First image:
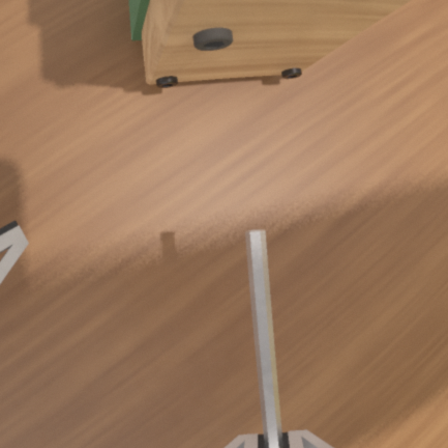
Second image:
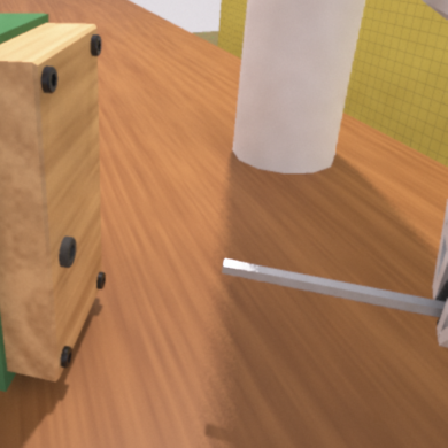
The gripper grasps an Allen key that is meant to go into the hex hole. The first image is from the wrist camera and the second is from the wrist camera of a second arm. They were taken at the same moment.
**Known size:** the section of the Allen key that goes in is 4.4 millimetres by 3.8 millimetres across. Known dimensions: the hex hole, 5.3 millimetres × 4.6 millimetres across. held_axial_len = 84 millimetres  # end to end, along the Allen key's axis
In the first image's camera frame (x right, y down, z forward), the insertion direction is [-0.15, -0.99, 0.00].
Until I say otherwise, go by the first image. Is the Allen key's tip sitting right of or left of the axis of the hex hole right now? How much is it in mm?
3 mm right
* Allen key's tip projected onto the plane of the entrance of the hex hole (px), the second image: (75, 244)

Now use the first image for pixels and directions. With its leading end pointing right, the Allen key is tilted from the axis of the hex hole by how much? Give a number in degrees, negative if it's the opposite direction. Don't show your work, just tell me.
4

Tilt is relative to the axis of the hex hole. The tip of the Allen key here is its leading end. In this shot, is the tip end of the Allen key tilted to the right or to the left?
It's tilted to the right.
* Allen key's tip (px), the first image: (255, 230)
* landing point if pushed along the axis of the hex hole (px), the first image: (227, 43)
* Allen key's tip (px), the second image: (223, 266)
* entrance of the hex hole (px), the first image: (213, 45)
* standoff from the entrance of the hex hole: 42 mm
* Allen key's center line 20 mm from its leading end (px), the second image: (301, 282)
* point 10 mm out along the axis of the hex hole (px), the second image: (105, 257)

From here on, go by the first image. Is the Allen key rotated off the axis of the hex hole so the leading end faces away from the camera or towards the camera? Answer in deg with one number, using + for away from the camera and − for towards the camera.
1

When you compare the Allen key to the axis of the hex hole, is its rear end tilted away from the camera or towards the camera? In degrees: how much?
1 degree towards
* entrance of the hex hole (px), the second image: (72, 252)

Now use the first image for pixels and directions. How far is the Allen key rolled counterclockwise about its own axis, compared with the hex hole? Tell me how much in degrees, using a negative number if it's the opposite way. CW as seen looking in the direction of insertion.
19
